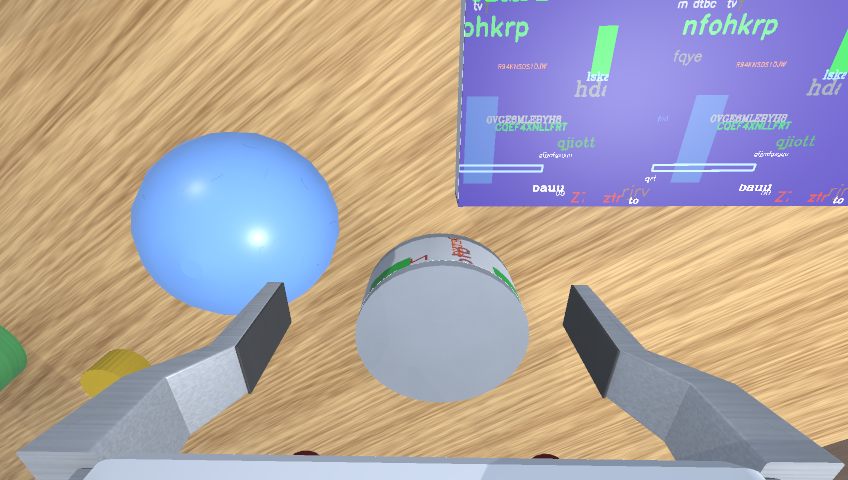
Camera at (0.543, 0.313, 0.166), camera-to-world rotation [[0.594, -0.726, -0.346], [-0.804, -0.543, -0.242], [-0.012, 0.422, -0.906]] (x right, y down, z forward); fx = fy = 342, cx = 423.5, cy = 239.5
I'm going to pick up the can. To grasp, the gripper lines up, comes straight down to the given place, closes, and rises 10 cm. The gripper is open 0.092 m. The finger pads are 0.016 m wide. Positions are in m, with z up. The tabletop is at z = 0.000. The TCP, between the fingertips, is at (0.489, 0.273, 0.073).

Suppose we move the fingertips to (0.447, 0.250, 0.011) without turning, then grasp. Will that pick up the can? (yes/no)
no
